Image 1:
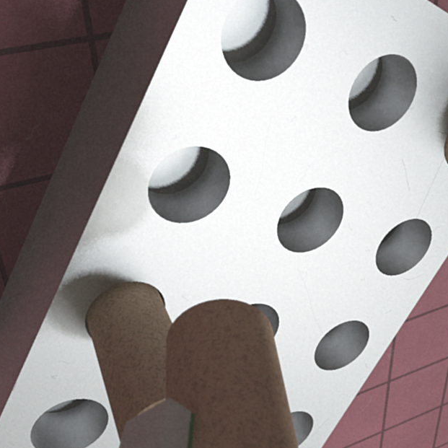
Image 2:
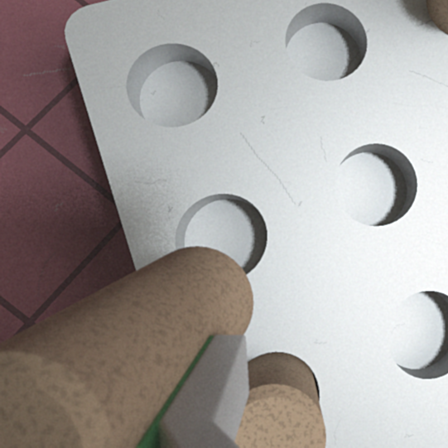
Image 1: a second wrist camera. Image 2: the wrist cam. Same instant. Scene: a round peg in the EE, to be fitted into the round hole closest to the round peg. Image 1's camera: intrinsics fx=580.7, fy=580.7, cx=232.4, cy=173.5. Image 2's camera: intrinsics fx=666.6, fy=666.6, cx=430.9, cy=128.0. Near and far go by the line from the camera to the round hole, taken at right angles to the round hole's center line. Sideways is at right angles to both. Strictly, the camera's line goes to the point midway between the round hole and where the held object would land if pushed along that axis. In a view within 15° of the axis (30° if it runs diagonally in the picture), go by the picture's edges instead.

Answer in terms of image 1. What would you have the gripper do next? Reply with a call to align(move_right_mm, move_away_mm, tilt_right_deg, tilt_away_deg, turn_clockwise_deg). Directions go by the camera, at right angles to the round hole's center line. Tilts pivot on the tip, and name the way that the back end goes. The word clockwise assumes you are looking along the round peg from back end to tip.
align(12.0, -4.4, 15, 8, 0)
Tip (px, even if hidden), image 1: (219, 333)
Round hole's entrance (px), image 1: (190, 185)
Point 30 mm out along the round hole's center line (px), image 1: (234, 248)
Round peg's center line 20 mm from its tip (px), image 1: (227, 415)
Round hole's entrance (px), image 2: (221, 237)
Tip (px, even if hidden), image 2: (200, 299)
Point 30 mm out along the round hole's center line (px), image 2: (209, 234)
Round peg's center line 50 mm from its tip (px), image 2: (52, 419)
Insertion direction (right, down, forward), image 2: [-0.21, 0.18, 0.96]
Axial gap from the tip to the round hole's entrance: 44 mm
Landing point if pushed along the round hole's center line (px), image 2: (221, 288)
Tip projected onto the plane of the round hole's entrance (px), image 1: (158, 221)
